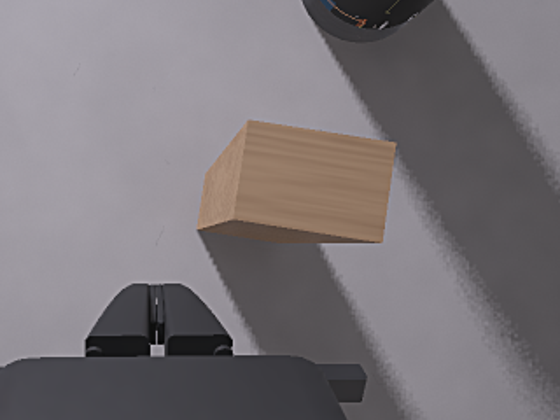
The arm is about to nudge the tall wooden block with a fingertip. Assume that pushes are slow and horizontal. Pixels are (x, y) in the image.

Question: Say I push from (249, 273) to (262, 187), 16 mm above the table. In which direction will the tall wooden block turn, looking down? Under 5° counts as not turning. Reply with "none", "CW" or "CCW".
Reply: CCW
